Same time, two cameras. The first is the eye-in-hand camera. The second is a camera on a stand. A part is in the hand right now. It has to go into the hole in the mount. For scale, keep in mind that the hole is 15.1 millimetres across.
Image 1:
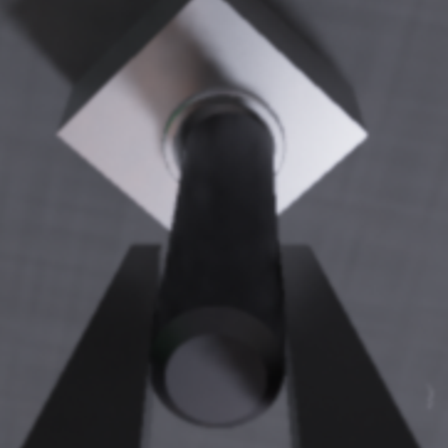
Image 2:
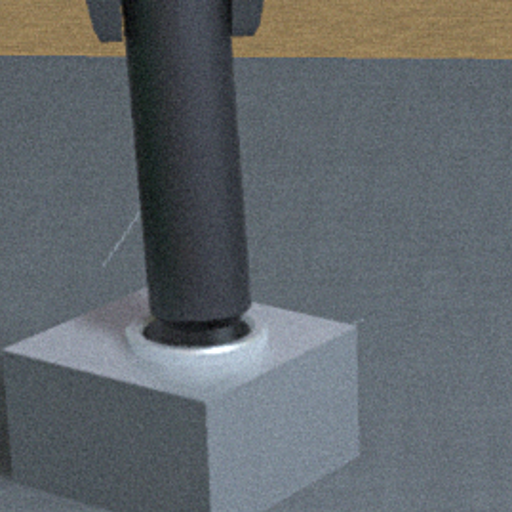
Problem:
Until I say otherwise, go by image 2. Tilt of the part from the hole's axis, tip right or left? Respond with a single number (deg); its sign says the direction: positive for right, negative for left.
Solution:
2

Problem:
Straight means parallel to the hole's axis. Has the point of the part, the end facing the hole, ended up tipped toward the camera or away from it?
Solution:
Toward the camera

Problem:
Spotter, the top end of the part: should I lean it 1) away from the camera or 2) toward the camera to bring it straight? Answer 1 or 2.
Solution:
2
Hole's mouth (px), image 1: [224, 149]
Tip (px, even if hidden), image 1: [229, 150]
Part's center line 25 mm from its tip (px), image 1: [225, 214]
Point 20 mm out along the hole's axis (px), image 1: [224, 209]
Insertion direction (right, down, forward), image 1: [0.01, -0.37, 0.93]
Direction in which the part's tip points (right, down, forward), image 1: [0.04, -0.28, 0.96]
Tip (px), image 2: [202, 321]
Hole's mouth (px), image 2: [196, 326]
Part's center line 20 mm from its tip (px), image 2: [189, 178]
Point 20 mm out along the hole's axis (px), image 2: [189, 186]
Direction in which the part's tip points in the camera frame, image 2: [0.04, 0.93, 0.36]
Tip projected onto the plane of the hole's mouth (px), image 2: [202, 325]
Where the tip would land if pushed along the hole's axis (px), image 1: [229, 148]
